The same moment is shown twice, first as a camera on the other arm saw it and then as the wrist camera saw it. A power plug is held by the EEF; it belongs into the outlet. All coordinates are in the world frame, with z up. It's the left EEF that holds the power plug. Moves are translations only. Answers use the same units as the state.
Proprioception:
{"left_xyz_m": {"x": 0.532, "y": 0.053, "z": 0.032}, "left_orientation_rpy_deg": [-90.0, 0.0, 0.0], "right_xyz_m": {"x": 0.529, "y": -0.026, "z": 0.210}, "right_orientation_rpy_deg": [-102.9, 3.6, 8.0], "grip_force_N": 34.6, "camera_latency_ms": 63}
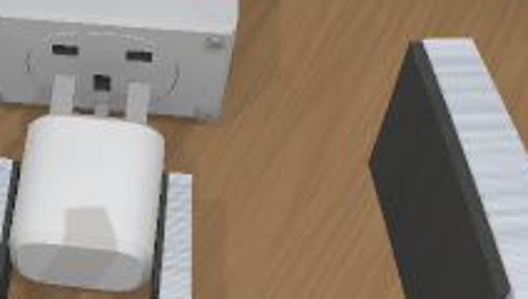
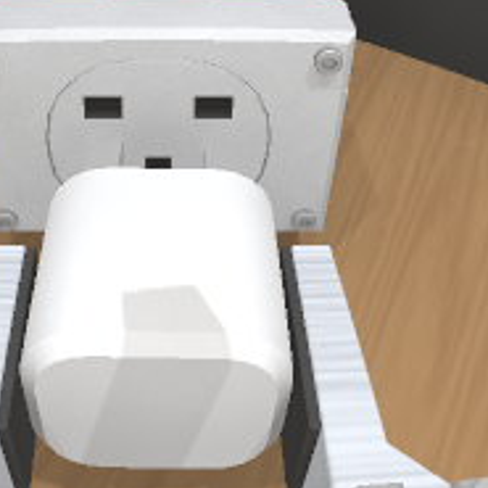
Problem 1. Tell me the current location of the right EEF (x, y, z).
{"x": 0.529, "y": -0.026, "z": 0.210}
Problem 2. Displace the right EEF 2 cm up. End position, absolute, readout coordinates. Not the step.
{"x": 0.529, "y": -0.026, "z": 0.230}
